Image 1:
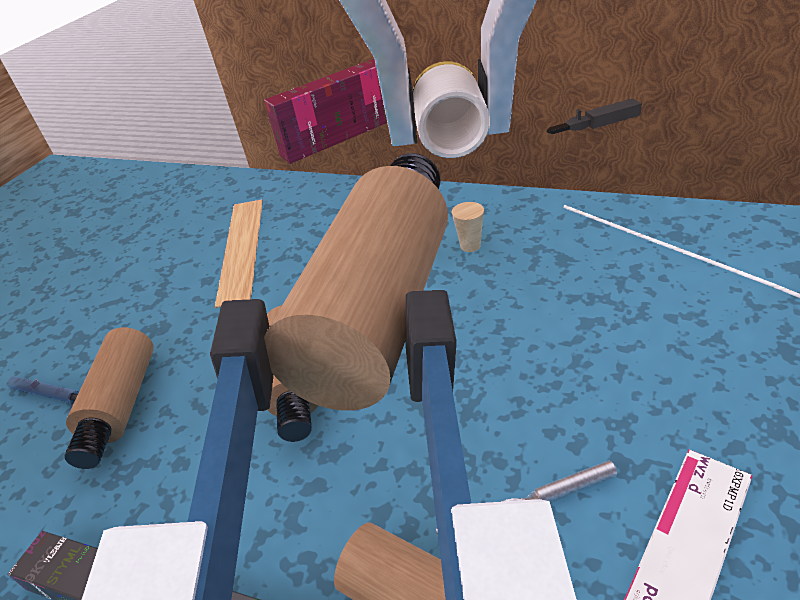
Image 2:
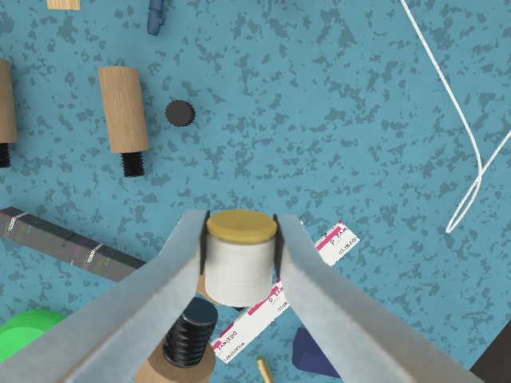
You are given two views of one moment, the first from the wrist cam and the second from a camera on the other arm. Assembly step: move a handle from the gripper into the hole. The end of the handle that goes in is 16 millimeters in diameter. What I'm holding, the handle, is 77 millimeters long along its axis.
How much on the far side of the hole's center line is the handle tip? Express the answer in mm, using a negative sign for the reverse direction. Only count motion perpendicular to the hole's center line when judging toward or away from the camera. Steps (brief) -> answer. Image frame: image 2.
Image 2: leading end at (199, 309), hole at (238, 287)
Image 1: leading end at (414, 176), hole at (454, 125)
Let g be the gap along the axis, d the offset away from image 2's camera, and s the offset to the right in image 2
s ≈ -13.3 mm
In image 2 it looks 8.2 mm out along the axis: 0.84 g - 0.54 d - 0.04 s = 8.2
In image 1 it looks 10.0 mm out along the axis: 0.45 g + 0.86 d + 0.23 s = 10.0
Solving: g = 14.1 mm, d = 7.8 mm
Answer: 7.8
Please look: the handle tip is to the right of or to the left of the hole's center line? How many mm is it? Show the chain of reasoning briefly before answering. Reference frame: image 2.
Leading end at (199, 309), hole at (238, 287)
Gap along the axis ≈ 14.1 mm
Pushed straight in, it lands at (199, 274)
Its miss has a component of 39.1 px left
Scale that way ≈ 2.94 px/mm
Offset = 39.1 / 2.94 = 13.3 mm
Answer: Left, 13.3 mm
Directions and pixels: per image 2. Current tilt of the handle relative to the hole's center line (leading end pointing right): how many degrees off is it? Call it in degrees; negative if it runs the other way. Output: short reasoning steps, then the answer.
Leading end at (199, 309)
30 mm back along its center line: (172, 375)
If it were straight, that would be at (197, 375)
The difference has a component of 24.5 px left
At about 2.65 px/mm, that's 24.5 / 2.65 = 9.2 mm
Its tail end leans asin(9.2 / 30) = 18° that way, so its leading end points right
Answer: 18
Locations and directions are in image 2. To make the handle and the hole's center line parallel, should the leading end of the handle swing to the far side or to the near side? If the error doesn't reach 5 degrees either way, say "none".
none
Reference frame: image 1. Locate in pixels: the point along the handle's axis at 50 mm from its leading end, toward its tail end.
(364, 282)
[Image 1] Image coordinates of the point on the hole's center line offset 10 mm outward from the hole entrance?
(458, 141)
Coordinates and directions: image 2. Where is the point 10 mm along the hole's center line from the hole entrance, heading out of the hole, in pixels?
(236, 313)
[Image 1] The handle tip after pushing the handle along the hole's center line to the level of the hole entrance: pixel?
(411, 153)
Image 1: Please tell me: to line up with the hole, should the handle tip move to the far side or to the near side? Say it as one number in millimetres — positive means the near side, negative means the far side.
5.4
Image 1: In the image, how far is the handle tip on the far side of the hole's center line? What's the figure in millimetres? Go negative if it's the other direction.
5.4
